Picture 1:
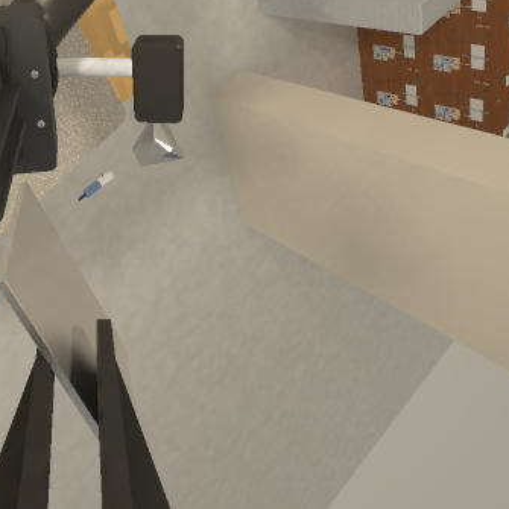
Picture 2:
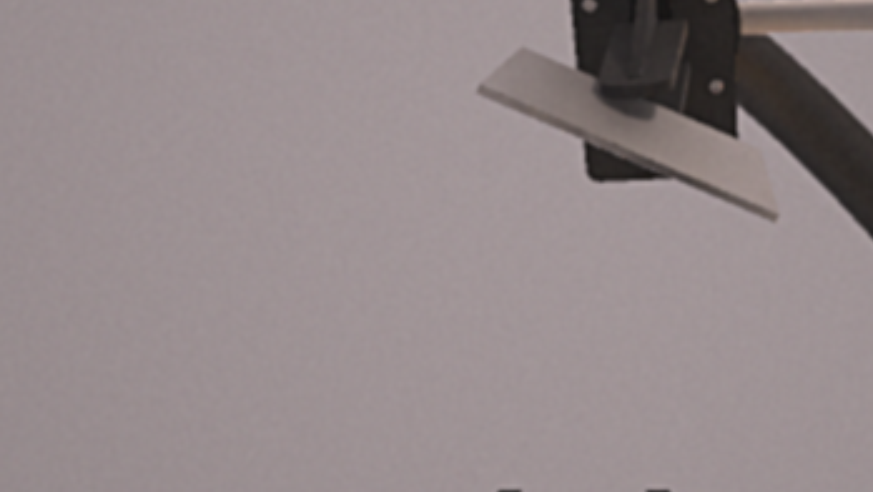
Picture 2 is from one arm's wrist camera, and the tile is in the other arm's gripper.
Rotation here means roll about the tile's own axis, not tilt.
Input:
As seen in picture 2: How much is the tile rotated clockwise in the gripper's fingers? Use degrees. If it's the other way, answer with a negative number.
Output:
28

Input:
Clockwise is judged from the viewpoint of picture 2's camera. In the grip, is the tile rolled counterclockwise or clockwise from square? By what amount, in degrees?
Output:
clockwise, 28°
